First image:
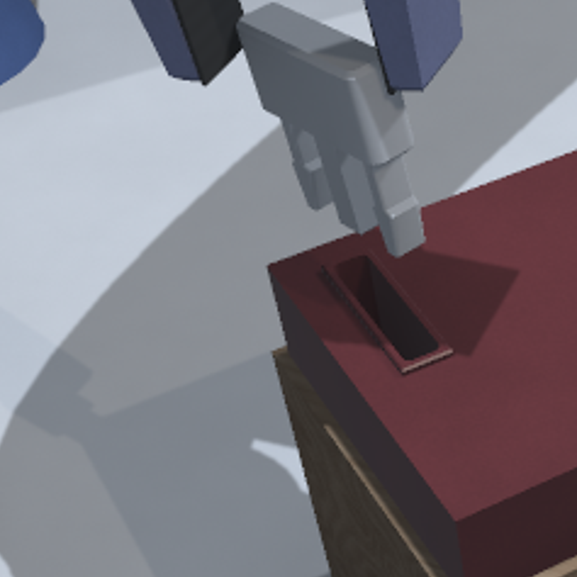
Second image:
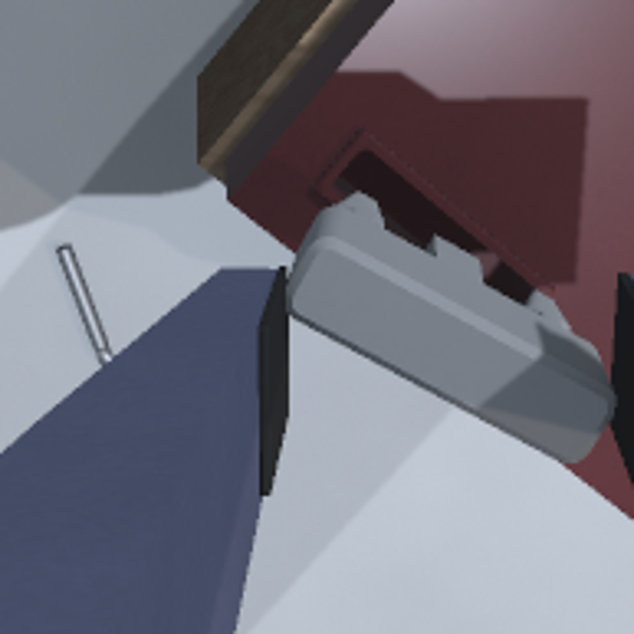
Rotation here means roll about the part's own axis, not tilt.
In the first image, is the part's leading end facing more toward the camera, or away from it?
Away
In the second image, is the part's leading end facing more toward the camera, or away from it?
Away
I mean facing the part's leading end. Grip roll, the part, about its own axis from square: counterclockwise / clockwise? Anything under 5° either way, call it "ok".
Counterclockwise
